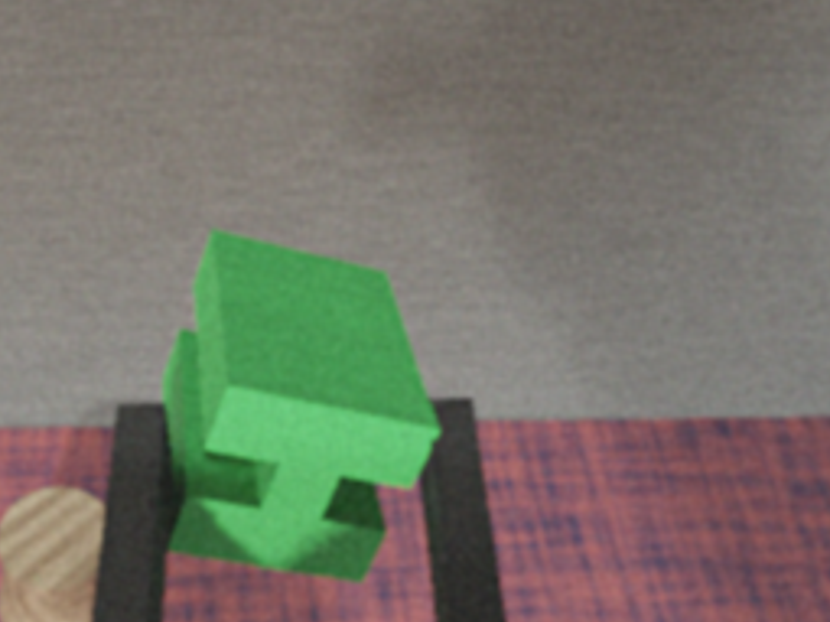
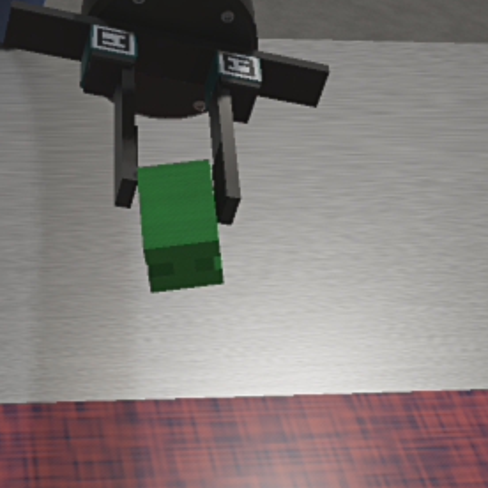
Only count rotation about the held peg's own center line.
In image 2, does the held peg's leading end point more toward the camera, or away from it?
toward
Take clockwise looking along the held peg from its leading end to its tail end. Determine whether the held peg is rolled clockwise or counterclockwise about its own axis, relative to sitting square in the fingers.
counterclockwise
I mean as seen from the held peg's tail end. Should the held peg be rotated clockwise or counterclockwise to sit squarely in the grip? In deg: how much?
counterclockwise, 19°
